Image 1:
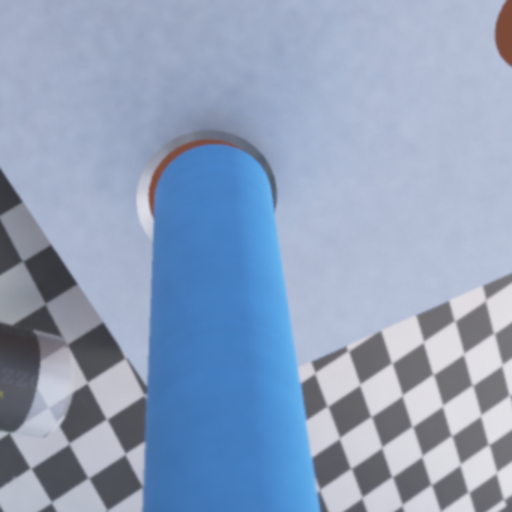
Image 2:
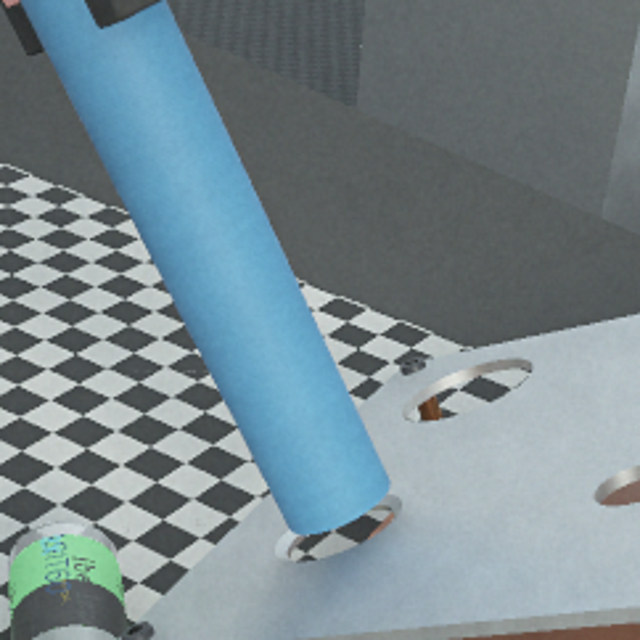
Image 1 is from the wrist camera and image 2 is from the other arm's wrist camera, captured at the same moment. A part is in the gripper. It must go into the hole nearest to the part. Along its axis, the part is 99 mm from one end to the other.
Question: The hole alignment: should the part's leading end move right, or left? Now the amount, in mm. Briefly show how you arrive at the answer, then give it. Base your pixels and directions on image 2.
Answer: Tip at (339, 504), hole at (337, 526)
Gap along the axis ≈ 4.0 mm
Pushed straight in, it lands at (347, 523)
Its miss has a component of 10.2 px right
Scale that way ≈ 5.48 px/mm
Offset = 10.2 / 5.48 = 1.9 mm
Answer: 1.9 mm left
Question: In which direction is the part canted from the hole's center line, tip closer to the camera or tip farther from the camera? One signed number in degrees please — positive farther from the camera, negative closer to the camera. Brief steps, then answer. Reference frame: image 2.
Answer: If it were straight, the part would be seen about 71° from end-on
It's seen about 69° from end-on
Its tail end leans 71 - 69 = 2° closer to the camera, so its tip points farther from the camera
Answer: 2
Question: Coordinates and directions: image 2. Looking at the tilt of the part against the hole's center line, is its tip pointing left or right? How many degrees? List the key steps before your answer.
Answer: Tip at (339, 504)
50 mm back along its center line: (216, 251)
If it were straight, that would be at (229, 244)
The difference has a component of 15.4 px left
At about 5.97 px/mm, that's 15.4 / 5.97 = 2.6 mm
Its tail end leans asin(2.6 / 50) = 3° that way, so its tip points right
Answer: 3° right
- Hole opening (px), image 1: (206, 200)
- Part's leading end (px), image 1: (212, 201)
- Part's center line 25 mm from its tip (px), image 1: (216, 276)
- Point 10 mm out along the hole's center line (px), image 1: (207, 224)
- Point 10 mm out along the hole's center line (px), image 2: (317, 478)
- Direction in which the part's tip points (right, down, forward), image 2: [0.40, 0.81, 0.43]
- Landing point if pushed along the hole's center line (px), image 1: (212, 191)
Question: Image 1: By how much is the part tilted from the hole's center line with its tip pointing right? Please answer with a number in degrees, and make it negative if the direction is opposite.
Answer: 0
